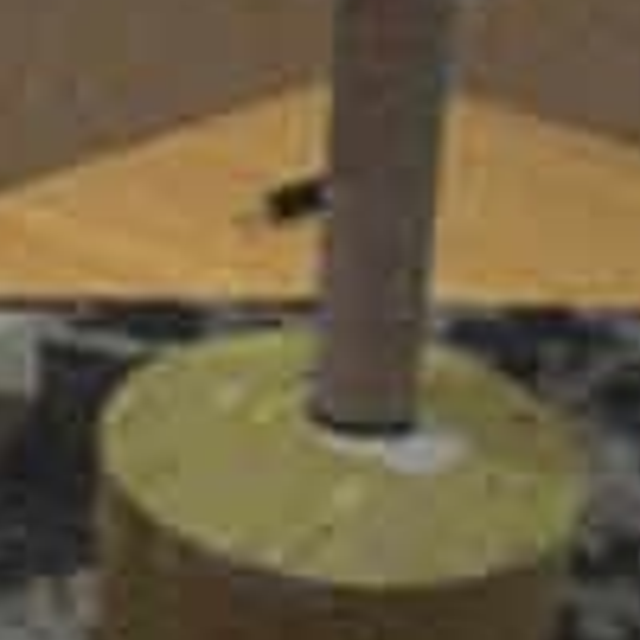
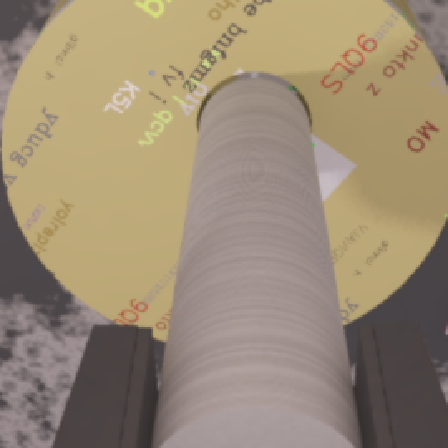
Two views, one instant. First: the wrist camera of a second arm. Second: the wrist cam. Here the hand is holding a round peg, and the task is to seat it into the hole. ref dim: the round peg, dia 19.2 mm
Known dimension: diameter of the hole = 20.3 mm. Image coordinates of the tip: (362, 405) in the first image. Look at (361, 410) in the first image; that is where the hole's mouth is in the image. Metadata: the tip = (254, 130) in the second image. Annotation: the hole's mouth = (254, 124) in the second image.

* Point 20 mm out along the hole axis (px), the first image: (374, 308)
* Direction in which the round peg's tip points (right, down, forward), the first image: [-0.01, 0.88, 0.48]
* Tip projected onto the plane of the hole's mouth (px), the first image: (362, 411)
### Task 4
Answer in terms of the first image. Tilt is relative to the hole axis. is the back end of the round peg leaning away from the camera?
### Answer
yes
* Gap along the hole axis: 1.3 mm
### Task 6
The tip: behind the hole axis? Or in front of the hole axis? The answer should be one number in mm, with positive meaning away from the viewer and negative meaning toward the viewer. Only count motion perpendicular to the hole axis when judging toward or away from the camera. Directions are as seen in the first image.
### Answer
-0.5
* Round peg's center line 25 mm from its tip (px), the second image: (254, 188)
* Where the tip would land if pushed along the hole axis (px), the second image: (254, 127)
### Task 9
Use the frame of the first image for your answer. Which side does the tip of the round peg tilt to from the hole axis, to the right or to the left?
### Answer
Right
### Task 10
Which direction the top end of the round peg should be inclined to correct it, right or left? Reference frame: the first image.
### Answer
It should be inclined to the right.
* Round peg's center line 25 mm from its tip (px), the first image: (374, 270)
